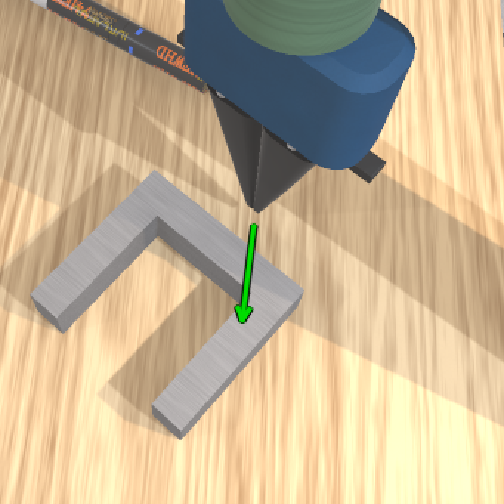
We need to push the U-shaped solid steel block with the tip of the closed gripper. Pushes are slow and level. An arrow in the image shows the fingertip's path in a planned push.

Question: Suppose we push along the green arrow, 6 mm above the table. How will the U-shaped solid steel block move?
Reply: It slides, and turns clockwise by about 20° (seen from above).
